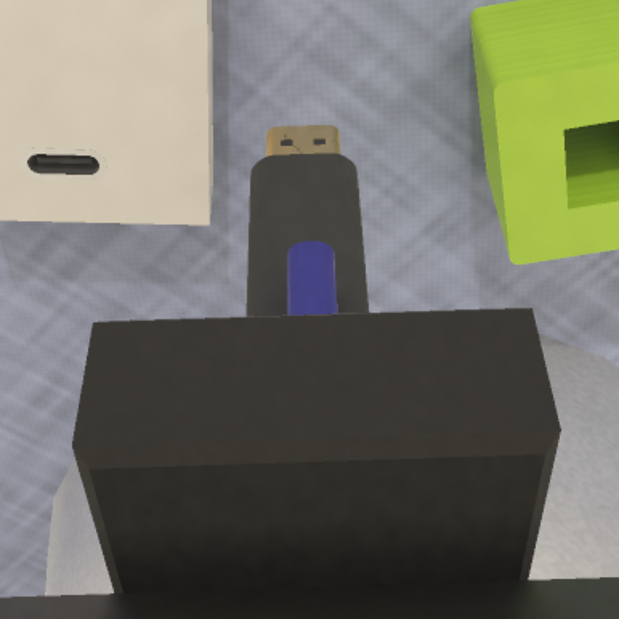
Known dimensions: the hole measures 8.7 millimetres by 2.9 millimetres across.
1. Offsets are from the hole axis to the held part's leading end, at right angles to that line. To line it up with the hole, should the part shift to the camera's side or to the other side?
the other side
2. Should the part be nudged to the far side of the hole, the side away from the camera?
Yes
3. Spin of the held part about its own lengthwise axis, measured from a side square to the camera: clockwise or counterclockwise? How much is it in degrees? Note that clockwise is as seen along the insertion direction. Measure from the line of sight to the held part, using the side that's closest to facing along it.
0 degrees
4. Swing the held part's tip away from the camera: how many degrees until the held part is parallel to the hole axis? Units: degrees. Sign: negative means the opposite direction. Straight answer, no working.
5
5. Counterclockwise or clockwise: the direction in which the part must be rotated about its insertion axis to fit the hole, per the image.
clockwise
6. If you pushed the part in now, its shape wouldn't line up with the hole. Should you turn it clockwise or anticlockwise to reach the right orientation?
Turn it clockwise.
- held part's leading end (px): (302, 133)
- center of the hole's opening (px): (63, 164)
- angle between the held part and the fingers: 0 degrees
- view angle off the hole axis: 36 degrees
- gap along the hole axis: 5 mm
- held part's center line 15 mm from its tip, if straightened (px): (305, 211)
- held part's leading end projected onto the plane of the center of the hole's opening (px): (302, 110)
